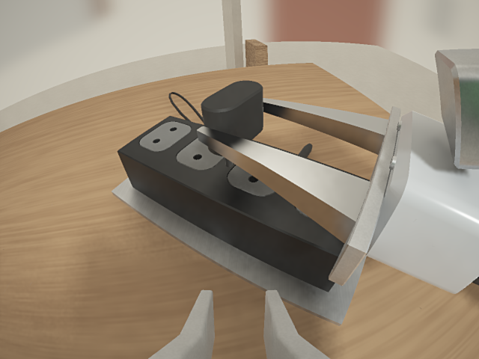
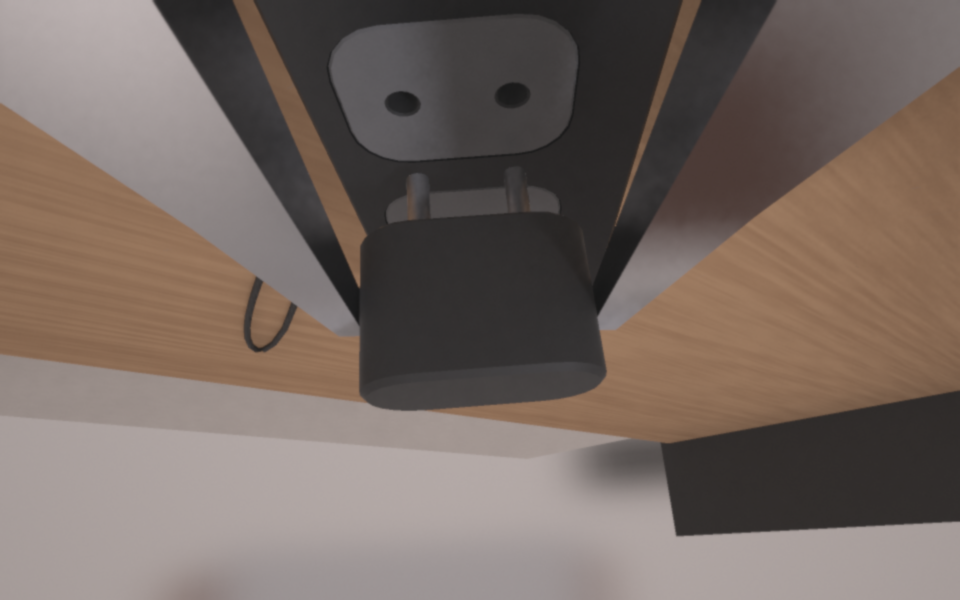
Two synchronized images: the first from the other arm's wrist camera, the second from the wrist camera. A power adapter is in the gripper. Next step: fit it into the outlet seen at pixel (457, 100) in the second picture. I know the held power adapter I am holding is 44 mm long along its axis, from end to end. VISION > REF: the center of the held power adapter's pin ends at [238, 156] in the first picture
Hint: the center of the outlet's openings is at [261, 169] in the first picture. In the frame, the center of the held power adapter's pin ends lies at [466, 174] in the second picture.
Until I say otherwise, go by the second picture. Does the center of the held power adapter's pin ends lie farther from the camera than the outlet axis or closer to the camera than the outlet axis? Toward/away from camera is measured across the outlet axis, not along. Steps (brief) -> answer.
The second picture: tip at [466, 174], outlet at [457, 100]
The first picture: tip at [238, 156], outlet at [261, 169]
Let g be the gap along the axis, d the offset away from the second picture's camera, and s the offset to the right in the second picture
s ≈ 1.0 mm
In the second picture it looks 13.9 mm out along the axis: 0.74 g + 0.68 d = 13.9
In the first picture it looks -14.5 mm across the axis (right is positive): -0.85 d - 0.53 s = -14.5
Solving: g = 3.7 mm, d = 16.4 mm
Final answer: farther
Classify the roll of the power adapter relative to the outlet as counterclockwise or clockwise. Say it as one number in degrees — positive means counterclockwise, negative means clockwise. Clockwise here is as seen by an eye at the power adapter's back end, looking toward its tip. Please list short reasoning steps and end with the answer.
Across its tip, its midline runs from [406, 178] to [524, 170]
Matched to the outlet, that would run from [407, 180] to [524, 168]
So it's rolled about 3° clockwise
Final answer: -3
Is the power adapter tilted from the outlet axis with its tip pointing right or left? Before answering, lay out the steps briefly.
Tip at [466, 174]
30 mm back along its center line: [477, 315]
If it were straight, that would be at [471, 316]
The difference has a component of 6.0 px right
At about 5.71 px/mm, that's 6.0 / 5.71 = 1.1 mm
Its back end leans asin(1.1 / 30) = 2° that way, so its tip points left
Final answer: left
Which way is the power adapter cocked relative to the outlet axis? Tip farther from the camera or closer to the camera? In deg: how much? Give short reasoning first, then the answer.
If it were straight, the power adapter would be seen about 54° from end-on
It's seen about 54° from end-on
Its back end leans 54 - 54 = 0°
Final answer: 0 deg
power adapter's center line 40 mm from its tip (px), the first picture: [233, 99]
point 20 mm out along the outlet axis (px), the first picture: [261, 142]
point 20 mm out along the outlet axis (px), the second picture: [460, 198]
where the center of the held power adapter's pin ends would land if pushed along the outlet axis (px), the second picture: [465, 159]
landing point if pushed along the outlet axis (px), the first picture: [238, 161]
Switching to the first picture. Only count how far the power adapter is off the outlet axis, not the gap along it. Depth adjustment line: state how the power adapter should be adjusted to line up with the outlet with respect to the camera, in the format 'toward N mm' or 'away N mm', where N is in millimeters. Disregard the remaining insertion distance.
toward 8.7 mm
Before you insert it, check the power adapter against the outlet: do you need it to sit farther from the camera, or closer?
Closer
